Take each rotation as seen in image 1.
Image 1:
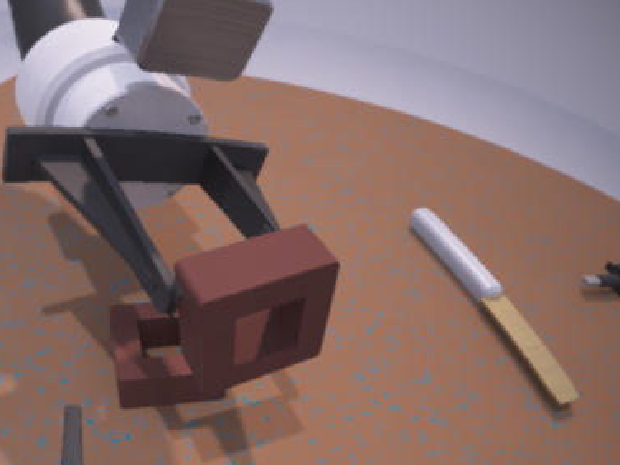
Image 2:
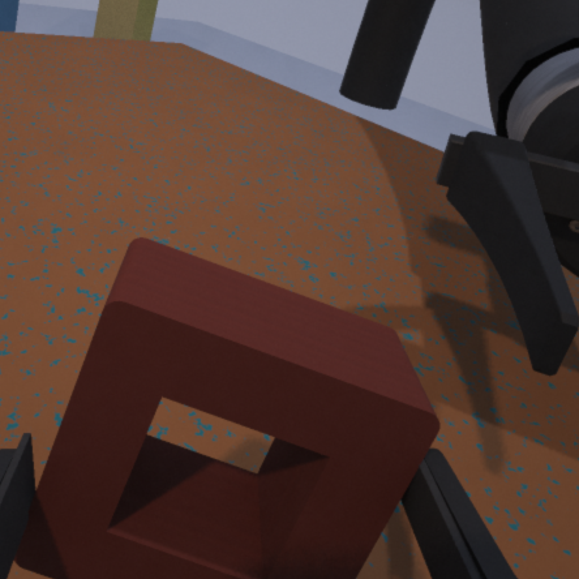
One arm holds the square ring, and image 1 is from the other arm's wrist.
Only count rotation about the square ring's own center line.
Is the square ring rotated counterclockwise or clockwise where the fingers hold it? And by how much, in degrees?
Counterclockwise, 21°
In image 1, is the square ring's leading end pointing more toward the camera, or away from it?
Toward
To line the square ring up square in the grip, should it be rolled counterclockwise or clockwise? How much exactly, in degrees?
Clockwise, 21°
